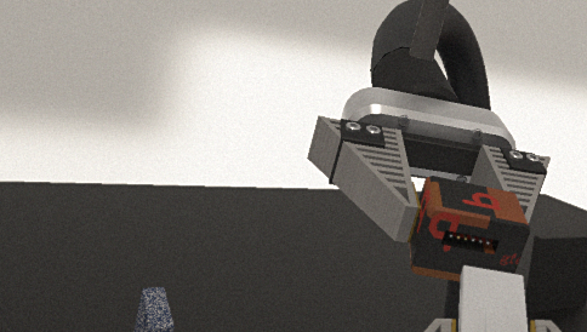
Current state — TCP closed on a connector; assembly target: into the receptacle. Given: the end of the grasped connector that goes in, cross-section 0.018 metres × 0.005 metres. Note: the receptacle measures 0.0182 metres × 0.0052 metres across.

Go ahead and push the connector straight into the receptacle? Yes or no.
No. Swing the connector's back end 11 degrees right and 7 degrees toward the camera, pivoting on its tip. Turn it 6 degrees clockwise, as seen from its back end. Move the connector 3.8 mm left and 3.4 mm toward the camera. Then push it straight in.
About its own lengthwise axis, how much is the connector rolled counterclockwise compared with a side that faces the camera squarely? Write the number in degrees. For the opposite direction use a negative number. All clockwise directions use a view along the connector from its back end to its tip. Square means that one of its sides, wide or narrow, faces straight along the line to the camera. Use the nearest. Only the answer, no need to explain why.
-13
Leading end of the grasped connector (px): (491, 275)
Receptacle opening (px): (470, 242)
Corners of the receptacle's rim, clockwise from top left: (445, 230), (499, 240), (494, 254), (440, 244)
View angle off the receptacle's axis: 37 degrees
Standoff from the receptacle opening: 12.9 mm
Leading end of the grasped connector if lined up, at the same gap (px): (476, 269)
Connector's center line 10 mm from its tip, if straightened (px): (498, 300)
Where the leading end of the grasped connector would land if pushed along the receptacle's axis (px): (484, 248)
